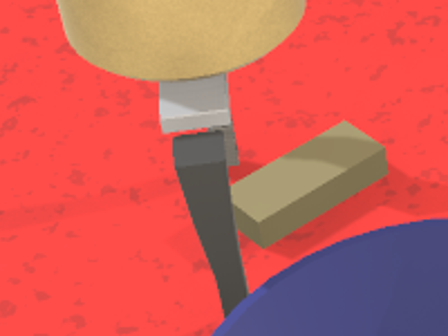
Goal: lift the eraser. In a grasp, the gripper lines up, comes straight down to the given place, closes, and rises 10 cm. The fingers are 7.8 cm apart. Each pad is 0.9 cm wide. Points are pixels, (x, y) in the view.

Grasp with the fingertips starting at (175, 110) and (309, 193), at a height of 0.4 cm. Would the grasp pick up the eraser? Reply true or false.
false
